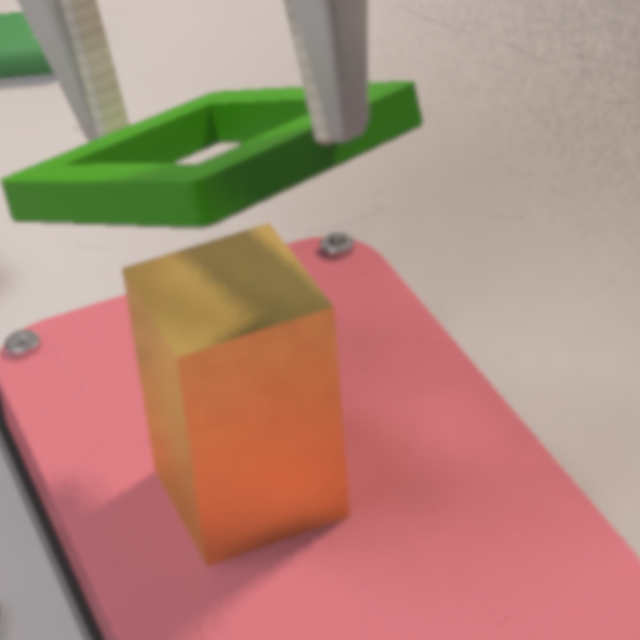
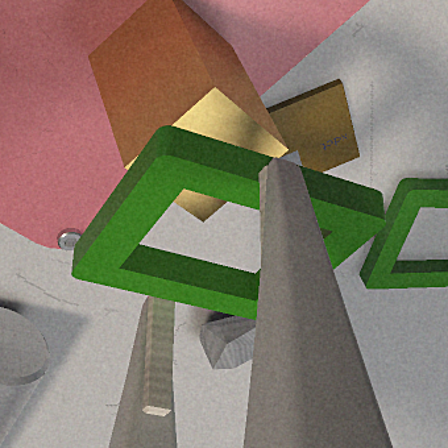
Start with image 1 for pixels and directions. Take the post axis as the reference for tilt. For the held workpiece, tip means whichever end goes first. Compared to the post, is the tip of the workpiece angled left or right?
Right.
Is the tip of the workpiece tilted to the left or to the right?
The tip is tilted to the right.
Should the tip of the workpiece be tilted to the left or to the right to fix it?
The tip should be tilted to the left.
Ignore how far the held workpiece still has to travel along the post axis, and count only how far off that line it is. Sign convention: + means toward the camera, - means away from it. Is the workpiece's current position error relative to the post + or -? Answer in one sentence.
The error is -.
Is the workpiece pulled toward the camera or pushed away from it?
pushed
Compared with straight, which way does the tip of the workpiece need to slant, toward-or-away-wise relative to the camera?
Away from the camera
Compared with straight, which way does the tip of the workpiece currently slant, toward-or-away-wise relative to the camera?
Toward the camera
